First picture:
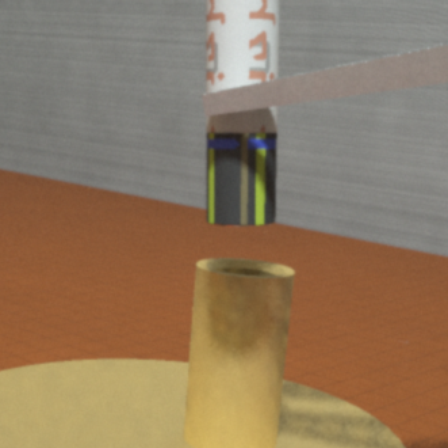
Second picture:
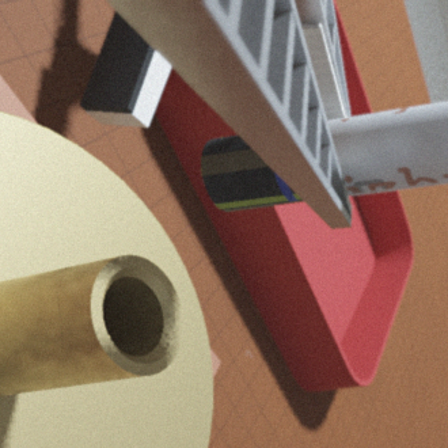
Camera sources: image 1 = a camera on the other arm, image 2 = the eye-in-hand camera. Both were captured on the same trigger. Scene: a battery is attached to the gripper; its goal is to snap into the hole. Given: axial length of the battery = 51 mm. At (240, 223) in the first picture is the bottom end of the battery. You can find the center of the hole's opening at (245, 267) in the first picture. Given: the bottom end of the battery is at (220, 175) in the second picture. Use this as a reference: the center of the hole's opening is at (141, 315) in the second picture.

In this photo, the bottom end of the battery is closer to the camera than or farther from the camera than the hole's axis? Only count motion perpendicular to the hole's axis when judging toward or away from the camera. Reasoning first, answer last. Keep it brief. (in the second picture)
The second picture: tip at (220, 175), hole at (141, 315)
The first picture: tip at (240, 223), hole at (245, 267)
Let g be the gap along the axis, d the offset away from the second picture's camera, and s the offset downward in the second picture
s ≈ -22.9 mm
In the second picture it looks 19.6 mm out along the axis: 0.75 g + 0.66 d + 0.08 s = 19.6
In the first picture it looks 8.9 mm out along the axis: 0.98 g - 0.1 d + 0.16 s = 8.9
Solving: g = 14.5 mm, d = 16.0 mm
So: Farther

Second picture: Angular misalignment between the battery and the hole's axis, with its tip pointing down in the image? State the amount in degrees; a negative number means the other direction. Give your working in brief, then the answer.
Tip at (220, 175)
30 mm back along its center line: (361, 155)
If it were straight, that would be at (356, 142)
The difference has a component of 13.7 px down in the image
At about 5.55 px/mm, that's 13.7 / 5.55 = 2.5 mm
Its tail end leans asin(2.5 / 30) = 5° that way, so its tip points up in the image
So: -5

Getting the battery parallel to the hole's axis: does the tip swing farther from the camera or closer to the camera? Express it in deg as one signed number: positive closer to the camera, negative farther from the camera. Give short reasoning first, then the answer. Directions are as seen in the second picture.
If it were straight, the battery would be seen about 58° from end-on
It's seen about 60° from end-on
Its tail end leans 60 - 58 = 2° farther from the camera, so its tip points closer to the camera
So: -2

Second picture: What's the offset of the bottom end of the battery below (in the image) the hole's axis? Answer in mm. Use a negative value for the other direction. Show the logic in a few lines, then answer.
Tip at (220, 175), hole at (141, 315)
Gap along the axis ≈ 14.3 mm
Pushed straight in, it lands at (162, 190)
Its miss has a component of 118.0 px up in the image
Scale that way ≈ 5.14 px/mm
Offset = 118.0 / 5.14 = 23.0 mm
So: -23.0
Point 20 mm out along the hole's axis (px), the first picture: (253, 182)
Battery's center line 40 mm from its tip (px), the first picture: (242, 18)
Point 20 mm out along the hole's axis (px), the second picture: (230, 299)
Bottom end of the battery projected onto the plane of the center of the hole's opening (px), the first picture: (234, 291)

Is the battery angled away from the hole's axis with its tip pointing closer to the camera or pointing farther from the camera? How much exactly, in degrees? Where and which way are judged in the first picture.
Closer, 3 deg

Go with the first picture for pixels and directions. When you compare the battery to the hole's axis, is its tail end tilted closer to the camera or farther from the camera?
Farther
